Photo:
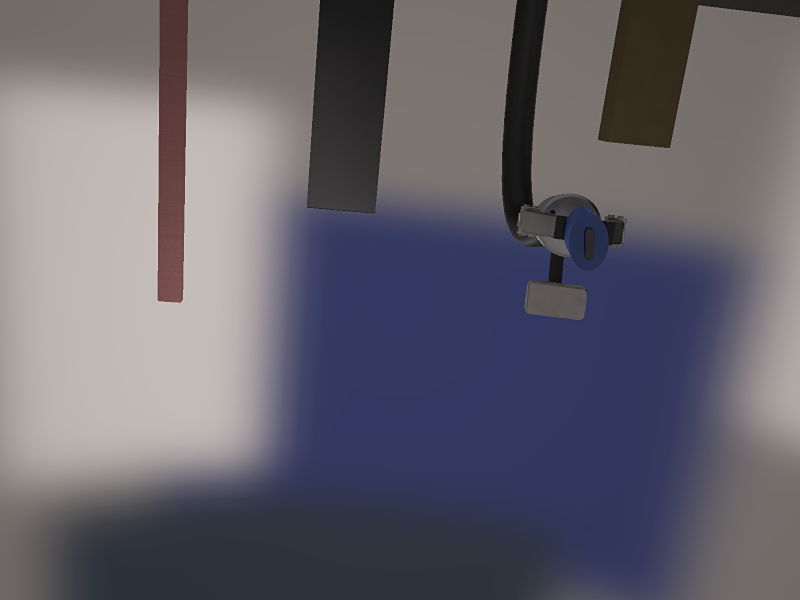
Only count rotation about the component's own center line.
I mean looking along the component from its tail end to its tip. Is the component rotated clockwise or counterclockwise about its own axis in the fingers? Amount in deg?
clockwise, 9°
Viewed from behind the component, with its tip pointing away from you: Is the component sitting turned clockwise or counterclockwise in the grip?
clockwise
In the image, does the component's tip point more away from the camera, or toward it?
toward
